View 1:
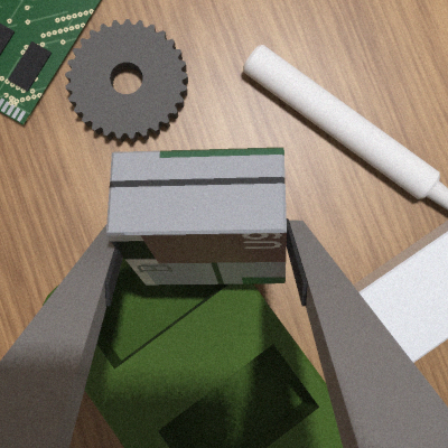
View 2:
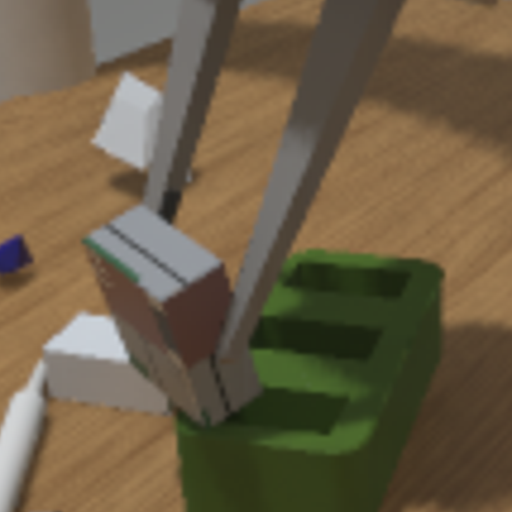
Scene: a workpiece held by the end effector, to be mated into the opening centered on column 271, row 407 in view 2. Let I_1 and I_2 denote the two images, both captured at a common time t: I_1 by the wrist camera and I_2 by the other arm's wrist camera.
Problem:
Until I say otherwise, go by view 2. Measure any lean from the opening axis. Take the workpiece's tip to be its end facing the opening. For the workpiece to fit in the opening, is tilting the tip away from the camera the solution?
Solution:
No

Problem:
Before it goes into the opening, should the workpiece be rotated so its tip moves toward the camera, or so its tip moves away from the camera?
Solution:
It should be rotated so its tip moves toward the camera.

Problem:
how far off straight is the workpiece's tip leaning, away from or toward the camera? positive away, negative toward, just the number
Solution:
+13°

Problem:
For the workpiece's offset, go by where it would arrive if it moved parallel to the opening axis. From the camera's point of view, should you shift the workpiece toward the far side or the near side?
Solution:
The near side

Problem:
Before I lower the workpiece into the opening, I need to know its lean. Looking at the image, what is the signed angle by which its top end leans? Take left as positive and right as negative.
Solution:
10°

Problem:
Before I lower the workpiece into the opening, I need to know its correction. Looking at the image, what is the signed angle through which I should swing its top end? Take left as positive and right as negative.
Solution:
-10°

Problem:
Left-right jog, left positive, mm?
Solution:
-19.4 mm

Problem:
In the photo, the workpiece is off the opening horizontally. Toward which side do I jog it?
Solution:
The right side

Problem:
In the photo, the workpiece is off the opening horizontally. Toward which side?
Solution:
The left side

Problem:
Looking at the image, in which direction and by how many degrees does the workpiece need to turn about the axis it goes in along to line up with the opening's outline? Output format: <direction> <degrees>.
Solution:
counterclockwise 36

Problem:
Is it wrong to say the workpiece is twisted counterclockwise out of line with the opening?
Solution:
Yes

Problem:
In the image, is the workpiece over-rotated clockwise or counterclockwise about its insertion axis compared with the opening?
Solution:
clockwise
